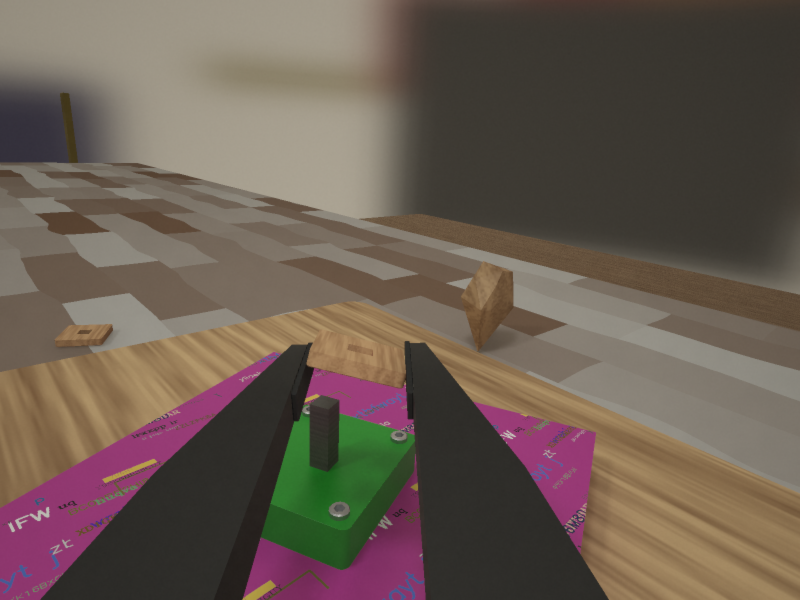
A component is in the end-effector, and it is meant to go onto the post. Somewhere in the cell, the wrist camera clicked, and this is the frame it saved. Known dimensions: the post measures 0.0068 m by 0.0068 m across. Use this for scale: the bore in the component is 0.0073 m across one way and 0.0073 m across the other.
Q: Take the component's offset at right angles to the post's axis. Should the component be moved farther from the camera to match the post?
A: Yes
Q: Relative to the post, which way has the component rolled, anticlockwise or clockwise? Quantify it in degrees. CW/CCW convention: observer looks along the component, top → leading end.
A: 24° anticlockwise
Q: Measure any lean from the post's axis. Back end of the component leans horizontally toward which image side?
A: Right
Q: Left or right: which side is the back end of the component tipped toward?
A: Right
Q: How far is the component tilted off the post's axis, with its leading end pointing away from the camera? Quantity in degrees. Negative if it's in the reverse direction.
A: -8
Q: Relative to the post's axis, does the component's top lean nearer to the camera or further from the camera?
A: further
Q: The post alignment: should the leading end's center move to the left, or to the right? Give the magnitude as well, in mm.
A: 9.2 mm left
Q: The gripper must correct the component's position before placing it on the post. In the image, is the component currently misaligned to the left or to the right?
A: To the right
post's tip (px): (324, 402)
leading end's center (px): (356, 364)
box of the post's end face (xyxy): [309, 394, 339, 409]
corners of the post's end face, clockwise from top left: (309, 404), (321, 394), (339, 399), (328, 409)
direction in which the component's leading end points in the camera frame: [-0.26, 0.96, 0.14]
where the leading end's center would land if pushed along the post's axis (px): (354, 419)
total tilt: 15°
